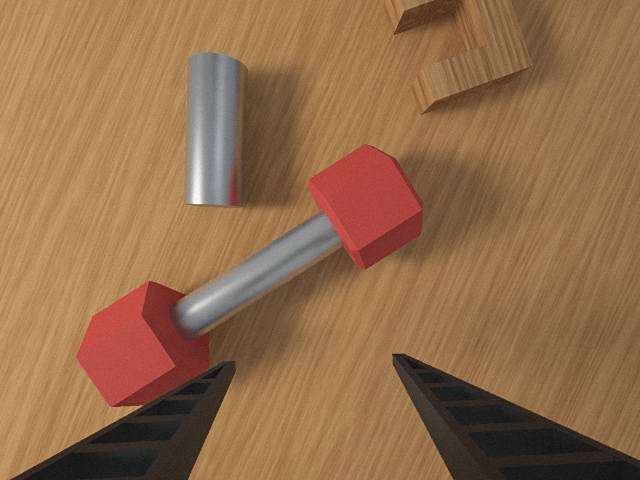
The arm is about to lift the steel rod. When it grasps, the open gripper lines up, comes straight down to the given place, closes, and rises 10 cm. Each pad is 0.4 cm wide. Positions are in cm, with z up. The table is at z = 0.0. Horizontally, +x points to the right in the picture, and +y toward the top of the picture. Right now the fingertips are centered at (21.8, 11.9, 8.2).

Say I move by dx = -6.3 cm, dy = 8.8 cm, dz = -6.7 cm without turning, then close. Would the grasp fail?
No

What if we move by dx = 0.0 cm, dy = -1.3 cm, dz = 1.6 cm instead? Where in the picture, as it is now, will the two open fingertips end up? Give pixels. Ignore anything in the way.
(226, 420) and (402, 411)

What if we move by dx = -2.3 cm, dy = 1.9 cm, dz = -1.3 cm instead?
(189, 312) and (334, 306)

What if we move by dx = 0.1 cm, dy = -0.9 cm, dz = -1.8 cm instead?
(246, 368) and (384, 362)

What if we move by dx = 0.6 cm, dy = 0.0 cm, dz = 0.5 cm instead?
(248, 371) and (410, 363)

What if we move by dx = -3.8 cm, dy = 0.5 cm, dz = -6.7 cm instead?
(195, 313) and (303, 309)

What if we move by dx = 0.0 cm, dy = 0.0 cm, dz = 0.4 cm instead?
(232, 370) and (394, 363)

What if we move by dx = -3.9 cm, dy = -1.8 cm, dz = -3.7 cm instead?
(174, 372) and (300, 366)
